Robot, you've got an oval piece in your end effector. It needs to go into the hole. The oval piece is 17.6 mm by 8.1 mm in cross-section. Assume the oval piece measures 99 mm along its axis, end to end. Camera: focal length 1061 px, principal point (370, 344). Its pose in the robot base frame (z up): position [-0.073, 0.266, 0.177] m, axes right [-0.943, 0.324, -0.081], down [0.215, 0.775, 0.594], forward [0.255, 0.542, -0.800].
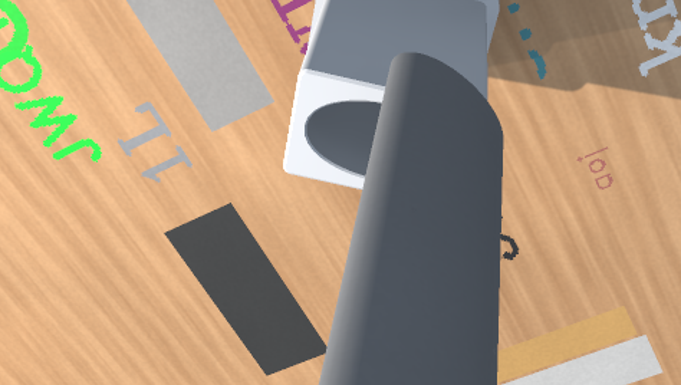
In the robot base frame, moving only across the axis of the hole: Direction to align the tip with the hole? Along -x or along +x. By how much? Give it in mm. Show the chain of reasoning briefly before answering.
Move right ≈ -7.5 mm, along [-0.92, 0.40, 0.00]
Move to the far side ≈ 7.9 mm, along [0.40, 0.92, 0.00]
x: -7.5 × -0.92 + 7.9 × 0.4 = 10.1 mm
Answer: 10.1 mm +x

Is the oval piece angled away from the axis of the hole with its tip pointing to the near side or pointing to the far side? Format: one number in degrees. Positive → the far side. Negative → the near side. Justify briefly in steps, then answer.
If it were straight, the oval piece would be seen about 24° from end-on
It's seen about 26° from end-on
Its tail end leans 26 - 24 = 2° to the far side, so its tip points to the near side
Answer: -2

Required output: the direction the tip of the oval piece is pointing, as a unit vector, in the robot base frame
[-0.04, -0.03, -1.00]

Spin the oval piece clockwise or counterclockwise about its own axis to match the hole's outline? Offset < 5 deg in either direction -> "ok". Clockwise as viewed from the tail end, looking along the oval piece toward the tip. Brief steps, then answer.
Across its tip, its midline runs from (395, 58) to (496, 151)
Matched to the hole, that would run from (378, 89) to (516, 122)
So it's rolled about 31° clockwise
Answer: counterclockwise

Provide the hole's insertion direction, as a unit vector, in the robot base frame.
[0.00, 0.00, -1.00]

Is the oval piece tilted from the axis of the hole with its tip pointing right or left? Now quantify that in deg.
1 deg right

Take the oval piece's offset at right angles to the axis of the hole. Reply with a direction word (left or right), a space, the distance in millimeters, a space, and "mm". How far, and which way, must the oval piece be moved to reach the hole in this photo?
left 7.5 mm

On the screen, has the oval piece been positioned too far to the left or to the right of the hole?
It has been positioned too far to the right.

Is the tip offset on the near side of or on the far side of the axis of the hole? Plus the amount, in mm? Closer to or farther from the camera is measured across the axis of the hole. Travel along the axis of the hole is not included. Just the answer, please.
7.9 mm to the near side

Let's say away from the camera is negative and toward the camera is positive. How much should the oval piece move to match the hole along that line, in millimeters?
-7.9 mm

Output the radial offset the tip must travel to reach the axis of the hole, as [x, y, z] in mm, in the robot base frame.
[10.0, 4.3, 0.0]

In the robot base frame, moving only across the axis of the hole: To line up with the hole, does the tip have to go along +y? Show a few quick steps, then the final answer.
Move right ≈ -7.5 mm, along [-0.92, 0.40, 0.00]
Move to the far side ≈ 7.9 mm, along [0.40, 0.92, 0.00]
y: -7.5 × 0.4 + 7.9 × 0.92 = 4.3 mm
Answer: yes

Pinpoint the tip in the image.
(447, 105)

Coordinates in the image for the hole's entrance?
(383, 143)

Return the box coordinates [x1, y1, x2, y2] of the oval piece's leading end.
[390, 52, 503, 156]

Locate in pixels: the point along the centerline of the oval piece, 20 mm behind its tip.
(437, 190)

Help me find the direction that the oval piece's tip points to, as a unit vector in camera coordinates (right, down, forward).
[0.11, -0.62, 0.77]

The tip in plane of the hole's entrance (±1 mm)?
no

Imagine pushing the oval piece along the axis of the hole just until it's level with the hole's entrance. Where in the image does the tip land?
(448, 92)
